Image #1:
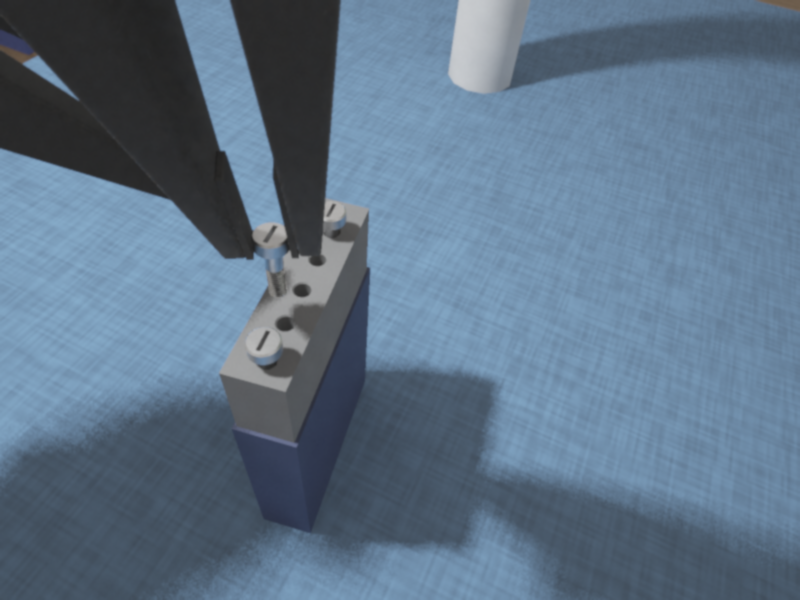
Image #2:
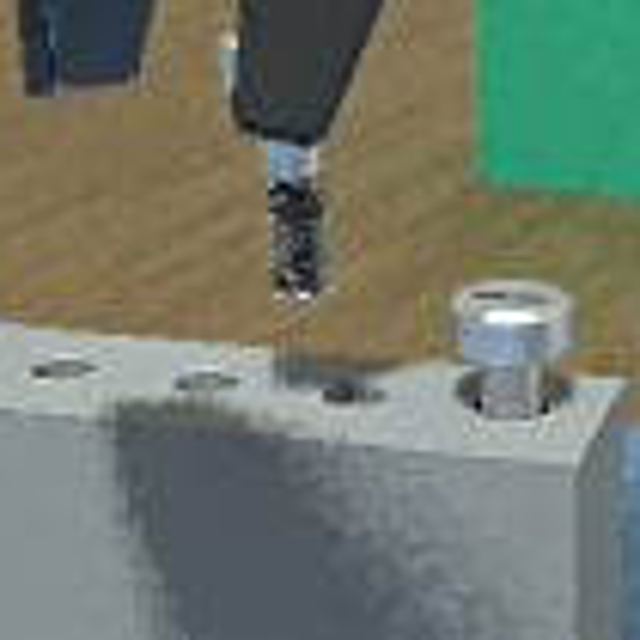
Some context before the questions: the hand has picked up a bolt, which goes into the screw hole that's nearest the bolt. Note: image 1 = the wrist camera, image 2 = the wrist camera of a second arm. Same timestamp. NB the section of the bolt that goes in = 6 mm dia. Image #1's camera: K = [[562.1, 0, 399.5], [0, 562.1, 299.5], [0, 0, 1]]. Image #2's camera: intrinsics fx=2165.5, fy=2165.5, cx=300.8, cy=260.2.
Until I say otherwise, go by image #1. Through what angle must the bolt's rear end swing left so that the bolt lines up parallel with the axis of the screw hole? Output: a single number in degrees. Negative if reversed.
0
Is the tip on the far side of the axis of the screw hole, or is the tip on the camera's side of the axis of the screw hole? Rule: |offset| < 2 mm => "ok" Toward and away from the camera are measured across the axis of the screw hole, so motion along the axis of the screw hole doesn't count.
far side
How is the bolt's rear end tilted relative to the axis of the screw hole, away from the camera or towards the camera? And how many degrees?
away, 2°
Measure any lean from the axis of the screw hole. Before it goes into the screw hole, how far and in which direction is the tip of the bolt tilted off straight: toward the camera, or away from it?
2° toward the camera
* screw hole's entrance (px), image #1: (285, 323)
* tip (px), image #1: (278, 291)
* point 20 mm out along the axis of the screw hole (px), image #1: (280, 285)
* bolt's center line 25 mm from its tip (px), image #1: (270, 234)
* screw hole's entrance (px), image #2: (355, 392)
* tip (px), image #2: (303, 291)
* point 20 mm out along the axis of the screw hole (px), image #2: (349, 196)
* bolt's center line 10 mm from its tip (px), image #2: (295, 191)
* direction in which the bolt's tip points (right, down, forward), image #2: [0.07, 0.95, 0.30]
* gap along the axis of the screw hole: 0.0112 m
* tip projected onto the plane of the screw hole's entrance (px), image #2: (306, 400)
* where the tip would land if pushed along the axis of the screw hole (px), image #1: (281, 312)
